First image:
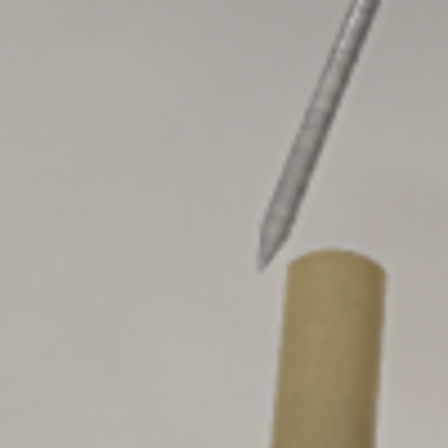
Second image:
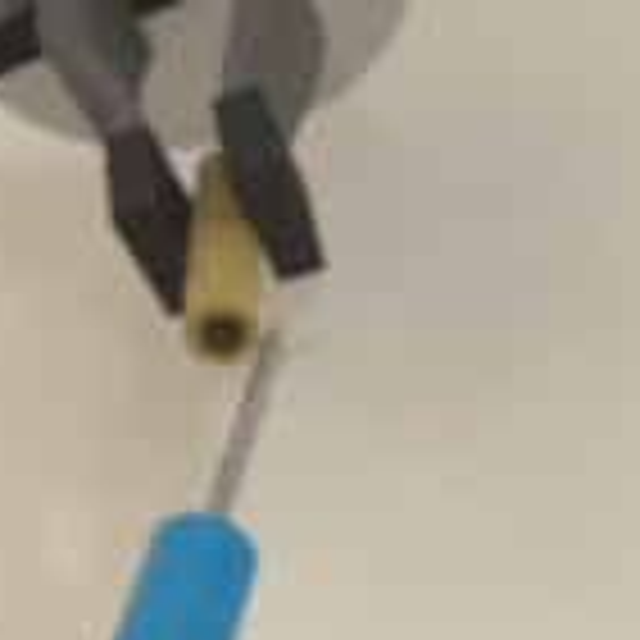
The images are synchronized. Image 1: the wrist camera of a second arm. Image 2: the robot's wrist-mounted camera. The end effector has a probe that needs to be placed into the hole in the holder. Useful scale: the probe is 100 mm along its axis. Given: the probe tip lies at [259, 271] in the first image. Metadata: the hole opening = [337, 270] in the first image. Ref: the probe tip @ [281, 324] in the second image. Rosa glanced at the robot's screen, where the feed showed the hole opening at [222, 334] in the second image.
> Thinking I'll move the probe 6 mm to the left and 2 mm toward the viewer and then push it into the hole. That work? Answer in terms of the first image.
No. That move goes the wrong way. Tilt the probe's tail end 13° to the left, pivoting on its tip. Move the probe 6 mm to the right and 2 mm toward the viewer. Then slide it straight in.
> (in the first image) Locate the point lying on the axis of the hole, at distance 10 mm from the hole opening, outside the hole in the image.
[345, 172]
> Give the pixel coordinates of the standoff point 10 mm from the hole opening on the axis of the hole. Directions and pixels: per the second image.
[221, 375]
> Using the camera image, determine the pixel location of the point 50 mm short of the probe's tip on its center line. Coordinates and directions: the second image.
[177, 634]
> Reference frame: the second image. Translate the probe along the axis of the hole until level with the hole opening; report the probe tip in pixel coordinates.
[281, 323]
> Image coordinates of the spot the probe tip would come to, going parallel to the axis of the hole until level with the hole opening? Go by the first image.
[259, 273]
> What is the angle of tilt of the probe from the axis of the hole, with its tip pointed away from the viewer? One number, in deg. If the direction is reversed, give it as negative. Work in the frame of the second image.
-6
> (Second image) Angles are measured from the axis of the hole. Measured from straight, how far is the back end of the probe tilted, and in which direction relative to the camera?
6°, away from the camera
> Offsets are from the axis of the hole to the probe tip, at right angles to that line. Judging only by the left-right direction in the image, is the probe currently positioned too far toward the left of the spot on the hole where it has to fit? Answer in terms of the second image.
No
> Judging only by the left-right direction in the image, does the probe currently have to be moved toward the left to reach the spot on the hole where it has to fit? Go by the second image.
Yes
